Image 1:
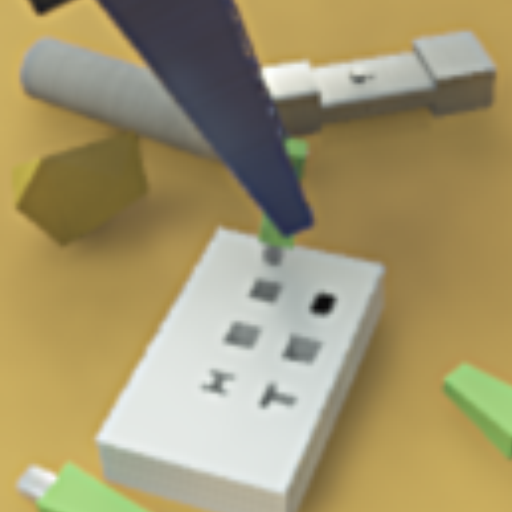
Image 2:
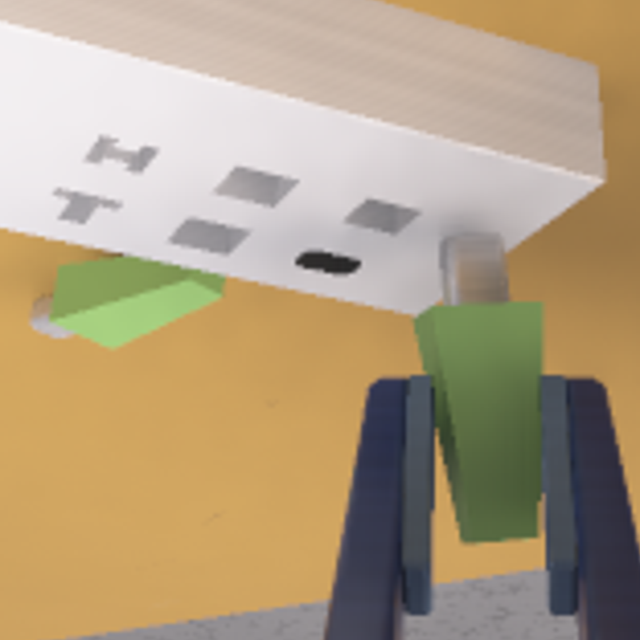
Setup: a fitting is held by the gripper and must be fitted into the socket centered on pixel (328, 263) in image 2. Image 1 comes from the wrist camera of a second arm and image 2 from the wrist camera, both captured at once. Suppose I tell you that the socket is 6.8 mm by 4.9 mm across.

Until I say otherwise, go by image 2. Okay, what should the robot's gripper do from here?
Tilt the fitting's tail end 6 deg to the left and 13 deg nearer to the camera, pivoting on its tip. Turn it 14 deg clockwise, as seen from its tail end. Move the fitting 14.7 mm to the left and 9.2 mm further from the camera. Then guide it straight in.
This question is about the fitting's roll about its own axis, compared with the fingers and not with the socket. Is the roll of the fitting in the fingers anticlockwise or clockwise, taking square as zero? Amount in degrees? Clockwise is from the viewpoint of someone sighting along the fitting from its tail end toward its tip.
Can't tell exactly from this view: somewhere between 41 deg clockwise and 10 deg clockwise. A closer look or another angle would help.
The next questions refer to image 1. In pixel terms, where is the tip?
[272, 257]
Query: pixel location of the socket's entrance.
[323, 304]
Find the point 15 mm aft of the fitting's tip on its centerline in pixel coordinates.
[284, 200]
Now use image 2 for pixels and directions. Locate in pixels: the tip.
[470, 239]
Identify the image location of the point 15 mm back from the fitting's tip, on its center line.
[485, 393]
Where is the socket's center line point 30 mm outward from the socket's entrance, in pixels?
[312, 561]
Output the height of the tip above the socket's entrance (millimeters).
1.2
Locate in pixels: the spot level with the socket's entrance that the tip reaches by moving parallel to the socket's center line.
[470, 228]
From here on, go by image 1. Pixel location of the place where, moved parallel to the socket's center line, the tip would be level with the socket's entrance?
[272, 261]
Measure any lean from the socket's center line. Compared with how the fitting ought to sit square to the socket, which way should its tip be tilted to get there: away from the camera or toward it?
Away from the camera
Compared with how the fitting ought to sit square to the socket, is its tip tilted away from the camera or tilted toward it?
Toward it
